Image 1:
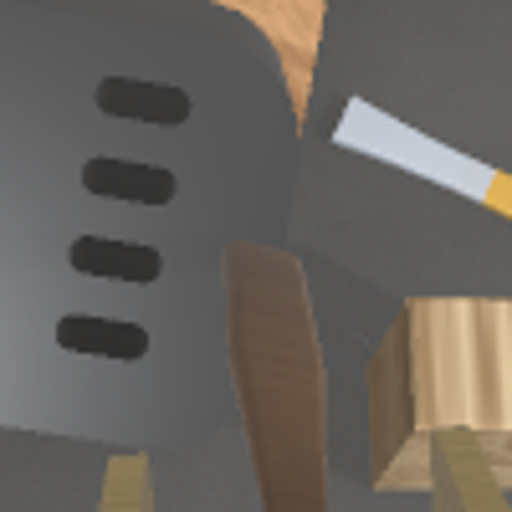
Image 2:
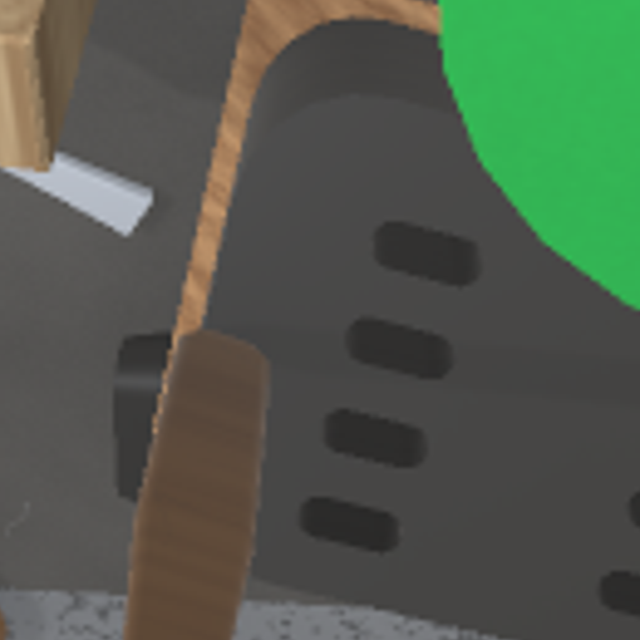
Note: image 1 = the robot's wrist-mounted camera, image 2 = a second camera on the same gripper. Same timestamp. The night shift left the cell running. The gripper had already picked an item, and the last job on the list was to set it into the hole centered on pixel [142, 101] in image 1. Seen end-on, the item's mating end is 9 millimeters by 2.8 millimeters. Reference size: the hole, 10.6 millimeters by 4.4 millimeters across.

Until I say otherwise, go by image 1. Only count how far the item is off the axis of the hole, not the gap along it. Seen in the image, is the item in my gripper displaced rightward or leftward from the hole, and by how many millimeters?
Rightward, 12.7 mm
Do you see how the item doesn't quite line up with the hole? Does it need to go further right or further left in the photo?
It needs to go further left.
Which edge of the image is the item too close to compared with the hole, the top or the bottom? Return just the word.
bottom
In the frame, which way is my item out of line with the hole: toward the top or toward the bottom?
bottom
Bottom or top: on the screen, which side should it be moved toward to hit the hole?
top
